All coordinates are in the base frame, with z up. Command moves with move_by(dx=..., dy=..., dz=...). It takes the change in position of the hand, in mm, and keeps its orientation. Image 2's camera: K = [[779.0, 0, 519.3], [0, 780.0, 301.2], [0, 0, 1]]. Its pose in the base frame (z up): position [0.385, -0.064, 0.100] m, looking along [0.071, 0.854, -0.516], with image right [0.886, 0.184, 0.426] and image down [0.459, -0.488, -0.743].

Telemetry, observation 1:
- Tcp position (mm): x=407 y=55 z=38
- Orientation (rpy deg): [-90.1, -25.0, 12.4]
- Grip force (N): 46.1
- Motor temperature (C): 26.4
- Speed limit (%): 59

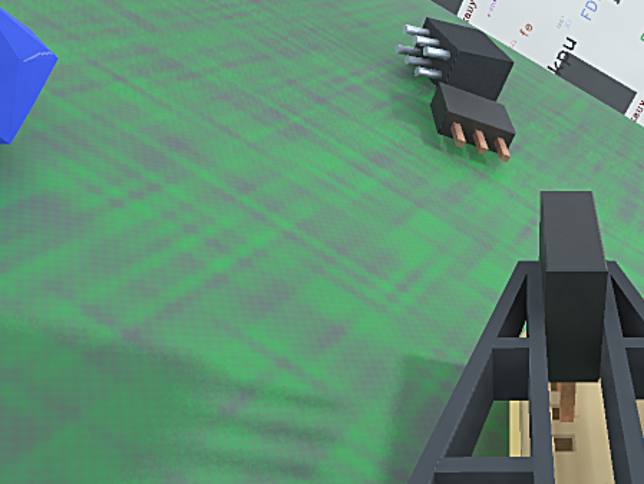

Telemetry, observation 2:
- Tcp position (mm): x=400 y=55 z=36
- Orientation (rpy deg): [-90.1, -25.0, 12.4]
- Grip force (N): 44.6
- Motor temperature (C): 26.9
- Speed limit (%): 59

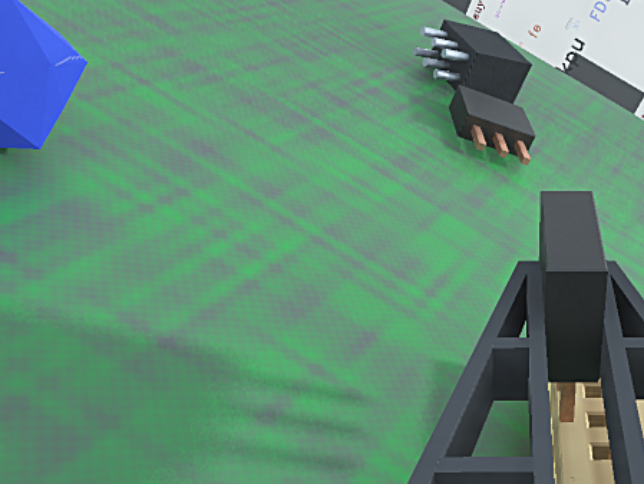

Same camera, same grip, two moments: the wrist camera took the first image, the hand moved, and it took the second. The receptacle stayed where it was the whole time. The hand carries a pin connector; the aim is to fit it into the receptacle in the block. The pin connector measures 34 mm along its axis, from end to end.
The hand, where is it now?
x=400 y=55 z=36

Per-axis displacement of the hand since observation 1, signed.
x=-7 y=0 z=-2
